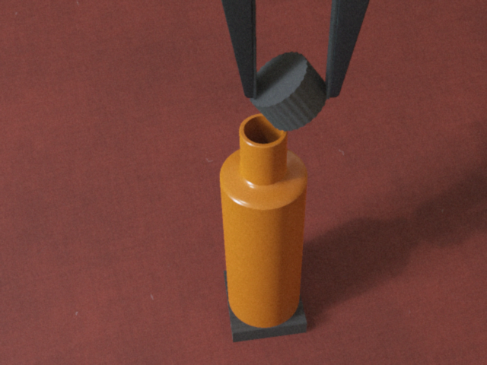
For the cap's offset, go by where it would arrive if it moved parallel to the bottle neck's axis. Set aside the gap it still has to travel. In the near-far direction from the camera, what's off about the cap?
It's too far from the camera.
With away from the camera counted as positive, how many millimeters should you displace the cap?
-0.7 mm
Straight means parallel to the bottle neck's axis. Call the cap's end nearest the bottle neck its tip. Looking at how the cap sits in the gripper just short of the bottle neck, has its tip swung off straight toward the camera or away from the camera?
Its tip has swung 3° away from the camera.
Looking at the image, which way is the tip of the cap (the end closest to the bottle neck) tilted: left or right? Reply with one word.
right
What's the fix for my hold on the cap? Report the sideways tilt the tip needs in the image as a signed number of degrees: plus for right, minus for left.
-33°
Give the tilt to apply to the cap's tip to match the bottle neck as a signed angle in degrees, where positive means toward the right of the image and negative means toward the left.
-33°
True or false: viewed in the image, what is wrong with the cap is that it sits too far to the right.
True
